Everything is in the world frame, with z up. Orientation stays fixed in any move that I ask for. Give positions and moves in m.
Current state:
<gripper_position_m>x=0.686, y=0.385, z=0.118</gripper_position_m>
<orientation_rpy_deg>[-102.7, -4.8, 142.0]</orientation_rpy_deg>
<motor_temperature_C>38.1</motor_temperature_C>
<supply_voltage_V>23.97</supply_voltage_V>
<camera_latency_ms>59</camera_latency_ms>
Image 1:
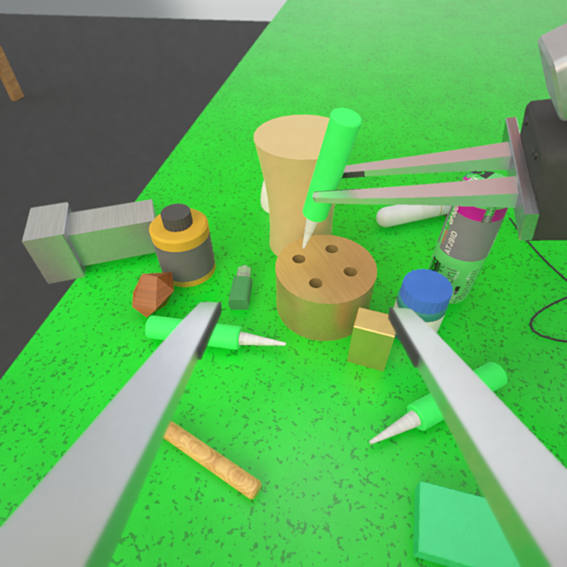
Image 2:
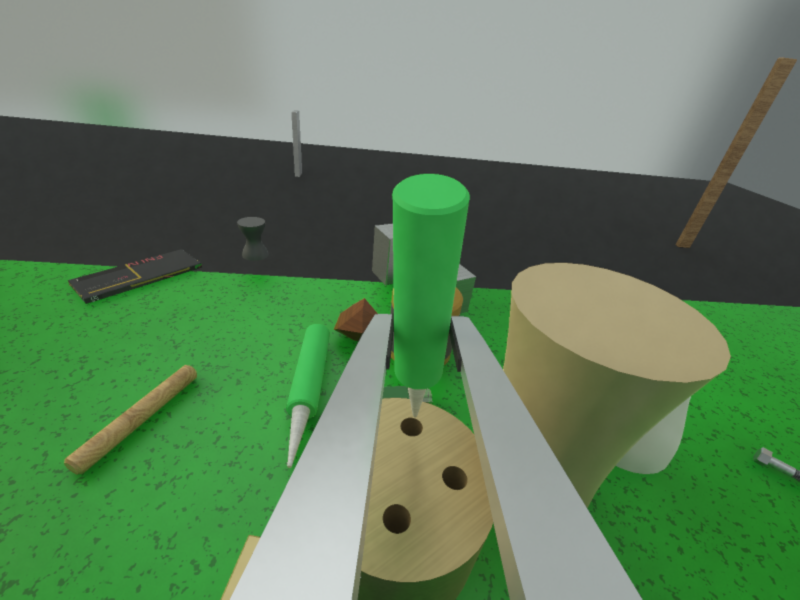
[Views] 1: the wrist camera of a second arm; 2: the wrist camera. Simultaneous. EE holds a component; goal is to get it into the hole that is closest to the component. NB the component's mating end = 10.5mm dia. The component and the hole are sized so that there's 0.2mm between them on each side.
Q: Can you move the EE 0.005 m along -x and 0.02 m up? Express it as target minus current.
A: x=-0.005, y=0.000, z=0.020
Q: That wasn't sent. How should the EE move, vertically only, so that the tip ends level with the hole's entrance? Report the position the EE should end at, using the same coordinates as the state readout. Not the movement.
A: x=0.686, y=0.385, z=0.105
